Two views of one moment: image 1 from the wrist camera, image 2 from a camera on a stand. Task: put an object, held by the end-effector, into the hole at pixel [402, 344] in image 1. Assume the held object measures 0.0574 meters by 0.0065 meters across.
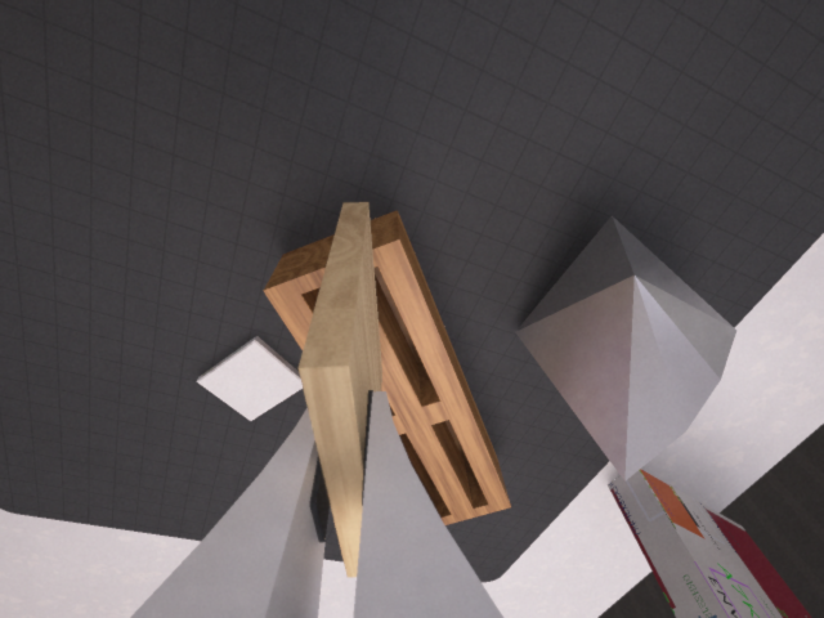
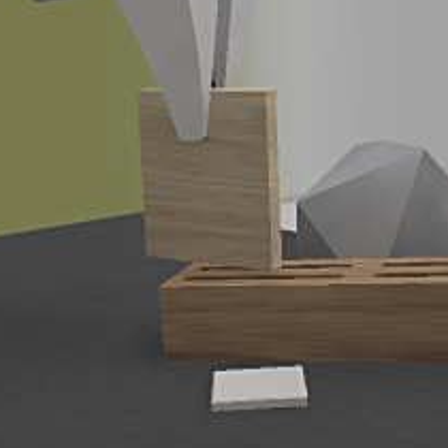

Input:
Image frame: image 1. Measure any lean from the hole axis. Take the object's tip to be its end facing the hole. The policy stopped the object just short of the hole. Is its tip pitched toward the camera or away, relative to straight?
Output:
Its tip is pitched toward the camera.
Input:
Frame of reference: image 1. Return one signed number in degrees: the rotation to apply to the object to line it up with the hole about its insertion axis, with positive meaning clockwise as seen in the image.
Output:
-19
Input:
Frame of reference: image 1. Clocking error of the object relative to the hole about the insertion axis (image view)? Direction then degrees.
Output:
CW 19 deg
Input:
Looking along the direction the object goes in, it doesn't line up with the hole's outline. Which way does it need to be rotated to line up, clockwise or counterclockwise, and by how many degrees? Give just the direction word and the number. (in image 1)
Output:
counterclockwise 19
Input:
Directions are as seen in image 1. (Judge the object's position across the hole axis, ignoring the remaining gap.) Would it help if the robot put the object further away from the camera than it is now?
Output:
Yes
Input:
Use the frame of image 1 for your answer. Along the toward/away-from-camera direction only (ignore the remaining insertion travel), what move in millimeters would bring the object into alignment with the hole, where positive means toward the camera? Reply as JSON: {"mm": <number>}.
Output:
{"mm": -19.5}
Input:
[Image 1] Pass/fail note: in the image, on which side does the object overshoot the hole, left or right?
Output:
Left
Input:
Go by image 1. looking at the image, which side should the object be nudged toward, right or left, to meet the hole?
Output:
right
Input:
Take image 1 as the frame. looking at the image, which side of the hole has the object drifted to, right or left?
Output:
left
